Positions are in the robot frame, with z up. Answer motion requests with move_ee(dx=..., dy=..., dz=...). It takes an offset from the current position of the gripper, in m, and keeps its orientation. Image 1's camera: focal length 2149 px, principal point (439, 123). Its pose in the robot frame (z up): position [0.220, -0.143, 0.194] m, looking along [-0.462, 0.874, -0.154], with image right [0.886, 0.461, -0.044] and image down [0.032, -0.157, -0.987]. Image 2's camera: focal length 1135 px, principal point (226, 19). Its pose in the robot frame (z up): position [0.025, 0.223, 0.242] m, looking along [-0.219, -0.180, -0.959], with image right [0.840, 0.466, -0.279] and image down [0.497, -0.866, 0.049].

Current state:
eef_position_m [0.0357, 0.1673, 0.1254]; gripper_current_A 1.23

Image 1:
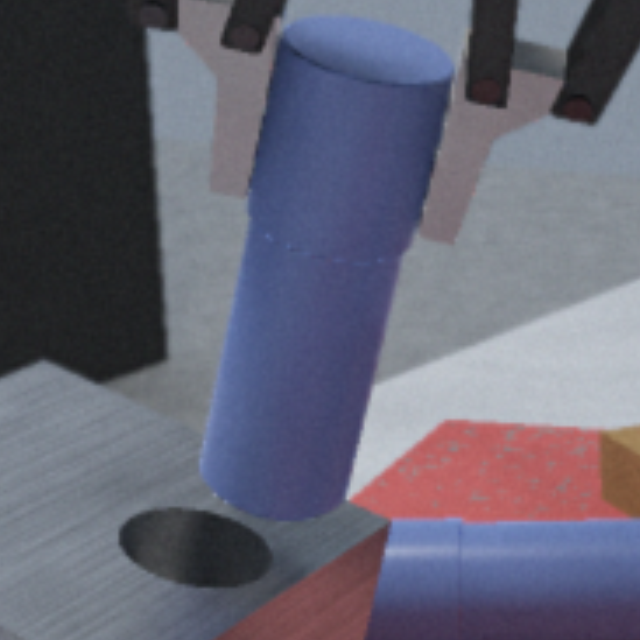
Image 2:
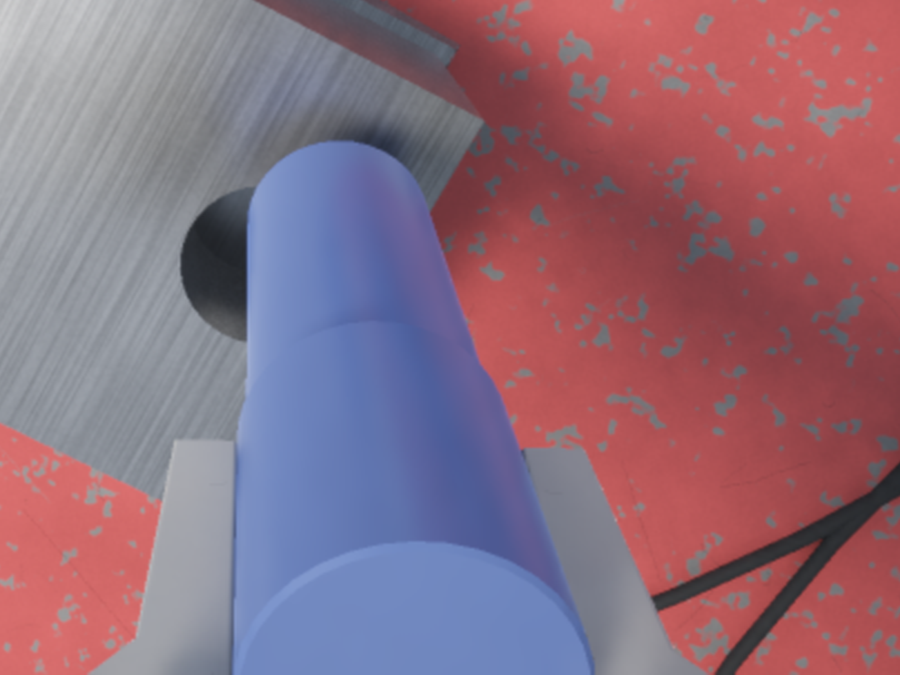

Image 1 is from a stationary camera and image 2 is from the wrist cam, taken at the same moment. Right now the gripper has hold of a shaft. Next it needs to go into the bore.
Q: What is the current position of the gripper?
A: [0.0357, 0.1673, 0.1254]
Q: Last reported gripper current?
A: 1.23 A
